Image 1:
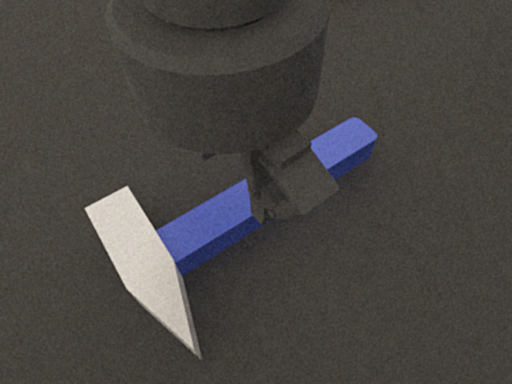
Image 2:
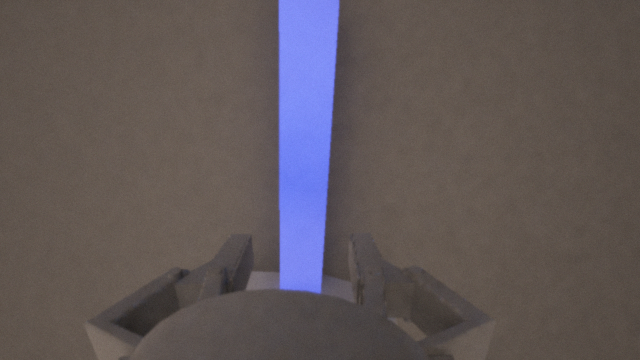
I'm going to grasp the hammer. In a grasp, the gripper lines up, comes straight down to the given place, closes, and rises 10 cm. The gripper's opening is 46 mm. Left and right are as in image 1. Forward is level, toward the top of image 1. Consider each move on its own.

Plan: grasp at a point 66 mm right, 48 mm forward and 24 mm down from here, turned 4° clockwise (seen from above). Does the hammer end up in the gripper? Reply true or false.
false

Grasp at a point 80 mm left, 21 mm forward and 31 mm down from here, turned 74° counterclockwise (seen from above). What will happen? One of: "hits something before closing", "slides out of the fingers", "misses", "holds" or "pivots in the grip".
misses

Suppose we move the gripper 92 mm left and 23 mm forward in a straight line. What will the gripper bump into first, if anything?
Nothing

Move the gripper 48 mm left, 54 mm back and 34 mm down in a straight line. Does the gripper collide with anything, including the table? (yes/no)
yes

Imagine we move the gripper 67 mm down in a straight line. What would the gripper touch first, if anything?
The table
